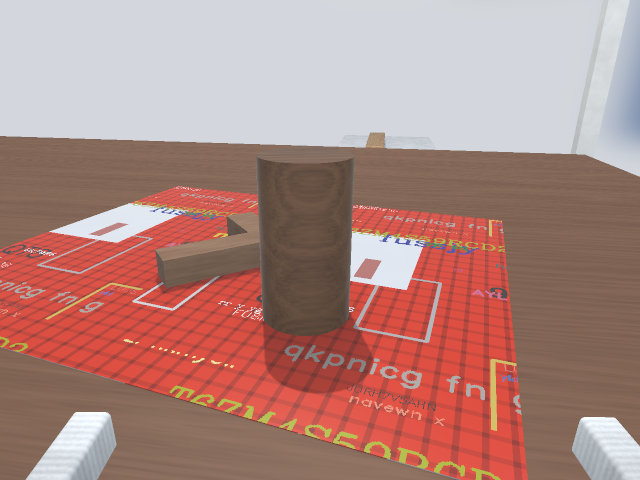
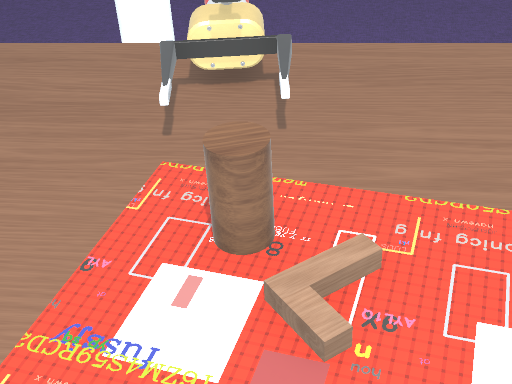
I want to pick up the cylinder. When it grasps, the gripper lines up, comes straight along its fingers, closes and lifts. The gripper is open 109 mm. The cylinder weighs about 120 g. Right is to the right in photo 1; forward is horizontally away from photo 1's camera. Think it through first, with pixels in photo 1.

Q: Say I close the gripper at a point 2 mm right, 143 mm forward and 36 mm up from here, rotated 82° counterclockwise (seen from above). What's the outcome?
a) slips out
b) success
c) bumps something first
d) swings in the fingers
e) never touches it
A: Open fingertips: (321, 189) and (345, 147)
Their height above the table: 89 mm
Way in: clear.
The fingers overlap it by 9 mm from their tips.
They meet a corner or a slope.
That's too steep for friction to hold.
Answer: a
